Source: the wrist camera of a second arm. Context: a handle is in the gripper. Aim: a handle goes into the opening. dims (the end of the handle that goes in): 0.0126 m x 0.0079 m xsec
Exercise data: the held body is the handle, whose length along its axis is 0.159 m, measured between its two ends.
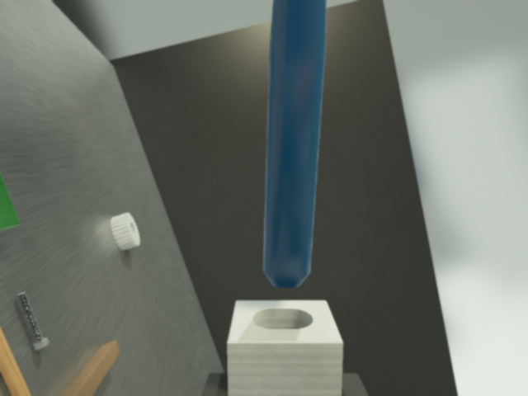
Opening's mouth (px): (282, 318)
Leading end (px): (286, 283)
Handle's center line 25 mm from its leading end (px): (290, 193)
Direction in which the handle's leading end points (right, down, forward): [-0.03, 0.97, 0.25]
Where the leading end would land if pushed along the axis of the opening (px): (286, 307)
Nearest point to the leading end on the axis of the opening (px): (282, 292)
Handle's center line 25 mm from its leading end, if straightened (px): (286, 191)

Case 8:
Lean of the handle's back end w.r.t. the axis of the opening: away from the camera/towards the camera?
Towards

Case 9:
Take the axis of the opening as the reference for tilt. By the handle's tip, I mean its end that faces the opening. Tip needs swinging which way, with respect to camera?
Toward the camera.

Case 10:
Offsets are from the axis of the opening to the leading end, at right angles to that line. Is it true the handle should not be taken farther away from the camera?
Yes

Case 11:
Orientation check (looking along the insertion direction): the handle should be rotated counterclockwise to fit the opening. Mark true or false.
False

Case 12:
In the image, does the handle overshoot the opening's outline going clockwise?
No.
